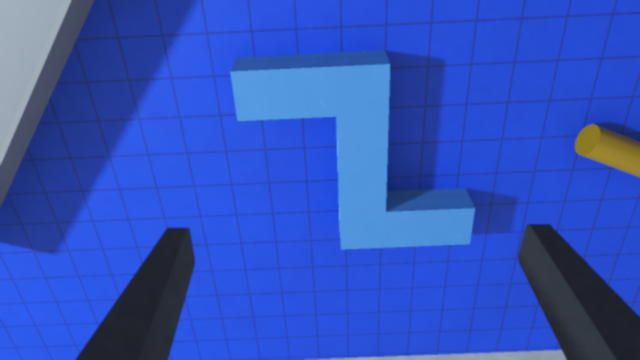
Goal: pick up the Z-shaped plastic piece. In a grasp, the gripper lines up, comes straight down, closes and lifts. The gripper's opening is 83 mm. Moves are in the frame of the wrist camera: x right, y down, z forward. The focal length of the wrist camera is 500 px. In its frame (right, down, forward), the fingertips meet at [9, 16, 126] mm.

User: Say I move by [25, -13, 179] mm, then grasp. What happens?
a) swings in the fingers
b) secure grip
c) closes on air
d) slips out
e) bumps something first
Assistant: b
